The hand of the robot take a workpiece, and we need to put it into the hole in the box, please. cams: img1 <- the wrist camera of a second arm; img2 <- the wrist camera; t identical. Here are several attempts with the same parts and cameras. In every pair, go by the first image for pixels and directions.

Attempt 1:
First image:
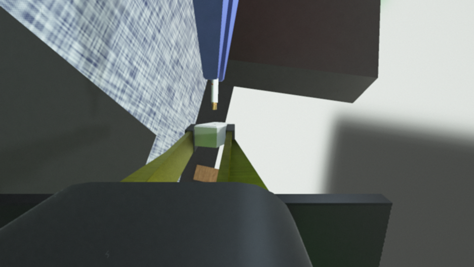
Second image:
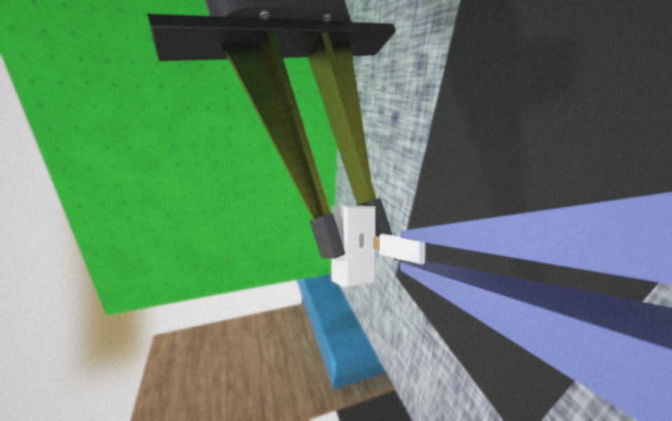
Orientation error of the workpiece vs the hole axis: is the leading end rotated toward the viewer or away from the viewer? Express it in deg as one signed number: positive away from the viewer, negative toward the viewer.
0.0
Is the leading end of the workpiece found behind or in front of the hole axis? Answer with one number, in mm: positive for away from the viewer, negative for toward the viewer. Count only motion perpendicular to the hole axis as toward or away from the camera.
0.0
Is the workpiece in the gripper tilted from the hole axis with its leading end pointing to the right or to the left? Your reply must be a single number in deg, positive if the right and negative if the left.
0.0
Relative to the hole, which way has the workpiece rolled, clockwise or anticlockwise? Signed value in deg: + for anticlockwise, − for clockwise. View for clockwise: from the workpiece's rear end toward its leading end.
0.0

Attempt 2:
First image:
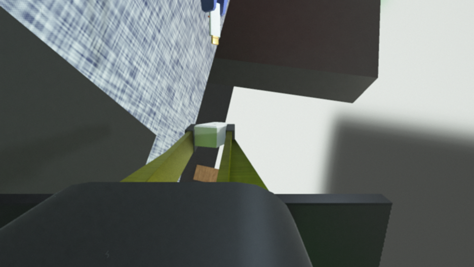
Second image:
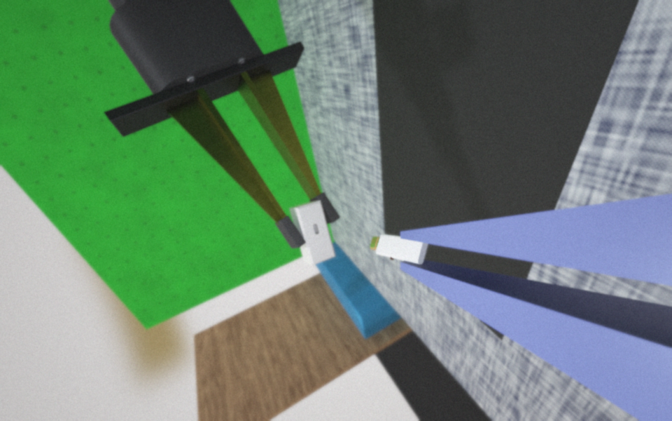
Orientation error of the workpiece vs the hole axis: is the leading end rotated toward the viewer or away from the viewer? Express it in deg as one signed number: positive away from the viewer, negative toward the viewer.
-2.1
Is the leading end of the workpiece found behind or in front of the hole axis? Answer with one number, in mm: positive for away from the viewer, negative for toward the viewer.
4.1
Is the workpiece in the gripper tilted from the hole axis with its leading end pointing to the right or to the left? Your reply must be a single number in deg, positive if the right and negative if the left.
2.1
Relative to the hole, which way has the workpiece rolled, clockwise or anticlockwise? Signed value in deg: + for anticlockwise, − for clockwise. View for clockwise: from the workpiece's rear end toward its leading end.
-36.7

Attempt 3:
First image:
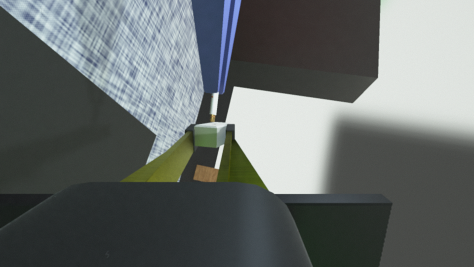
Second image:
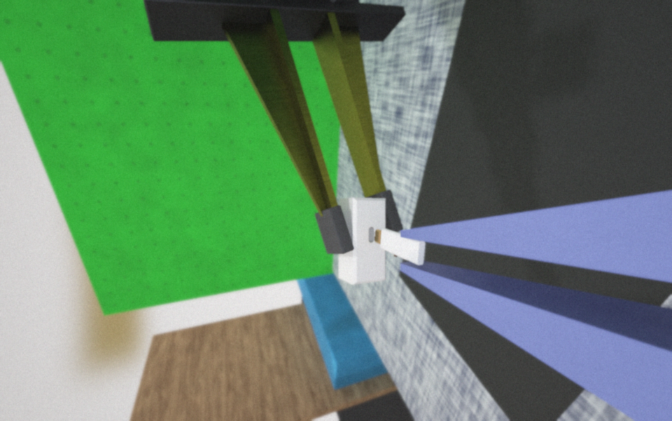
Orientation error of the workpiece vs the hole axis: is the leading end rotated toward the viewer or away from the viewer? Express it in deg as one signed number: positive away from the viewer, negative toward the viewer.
-5.9
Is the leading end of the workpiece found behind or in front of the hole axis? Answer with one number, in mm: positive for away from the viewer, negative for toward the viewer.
1.0
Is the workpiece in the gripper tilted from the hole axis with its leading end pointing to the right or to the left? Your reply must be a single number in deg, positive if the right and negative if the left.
-4.8
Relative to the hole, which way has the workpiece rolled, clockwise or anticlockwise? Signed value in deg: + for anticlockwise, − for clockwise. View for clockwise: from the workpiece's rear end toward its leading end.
0.0
